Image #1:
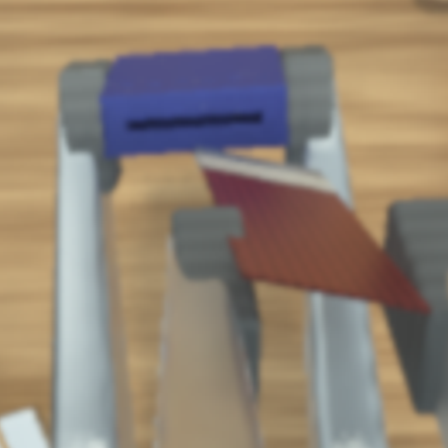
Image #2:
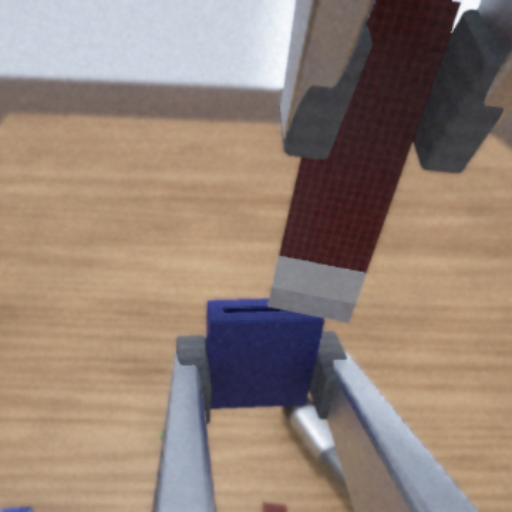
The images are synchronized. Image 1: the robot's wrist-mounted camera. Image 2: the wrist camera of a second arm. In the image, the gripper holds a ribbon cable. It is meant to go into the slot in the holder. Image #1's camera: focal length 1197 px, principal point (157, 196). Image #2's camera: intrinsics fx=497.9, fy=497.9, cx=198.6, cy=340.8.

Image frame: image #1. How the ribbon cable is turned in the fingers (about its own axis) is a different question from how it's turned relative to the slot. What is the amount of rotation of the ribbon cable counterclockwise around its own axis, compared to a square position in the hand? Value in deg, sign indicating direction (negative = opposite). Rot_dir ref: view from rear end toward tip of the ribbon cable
-14
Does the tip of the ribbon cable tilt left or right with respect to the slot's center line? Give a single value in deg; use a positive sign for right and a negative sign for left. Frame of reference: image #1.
-6
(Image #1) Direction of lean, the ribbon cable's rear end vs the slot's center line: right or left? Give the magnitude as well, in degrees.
Right, 6 deg
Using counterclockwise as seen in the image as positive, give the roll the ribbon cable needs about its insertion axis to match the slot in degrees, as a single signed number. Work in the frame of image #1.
16
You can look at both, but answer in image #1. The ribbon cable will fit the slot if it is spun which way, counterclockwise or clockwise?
counterclockwise
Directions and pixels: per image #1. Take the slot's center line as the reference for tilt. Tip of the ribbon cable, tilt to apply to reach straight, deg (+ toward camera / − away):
4°
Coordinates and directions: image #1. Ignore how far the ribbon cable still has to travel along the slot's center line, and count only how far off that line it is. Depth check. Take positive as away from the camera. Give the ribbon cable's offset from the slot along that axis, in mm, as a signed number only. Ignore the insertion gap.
+4.1
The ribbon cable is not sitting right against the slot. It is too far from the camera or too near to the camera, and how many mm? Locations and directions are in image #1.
Too far from the camera, by 4.1 mm.
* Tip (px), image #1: (257, 161)
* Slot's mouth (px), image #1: (194, 122)
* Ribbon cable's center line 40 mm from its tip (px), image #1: (321, 267)
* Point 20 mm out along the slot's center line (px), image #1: (190, 175)
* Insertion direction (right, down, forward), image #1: [0.05, -0.31, 0.95]
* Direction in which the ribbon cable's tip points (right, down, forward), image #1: [-0.05, -0.24, 0.97]
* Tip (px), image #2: (307, 313)
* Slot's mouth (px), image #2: (264, 308)
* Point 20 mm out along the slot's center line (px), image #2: (277, 208)
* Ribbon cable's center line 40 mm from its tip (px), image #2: (382, 55)
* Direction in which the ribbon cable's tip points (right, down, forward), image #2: [-0.11, 0.79, 0.60]
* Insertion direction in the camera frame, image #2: [-0.01, 0.75, 0.66]
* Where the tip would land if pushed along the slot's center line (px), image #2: (306, 322)
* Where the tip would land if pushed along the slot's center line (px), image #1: (256, 156)
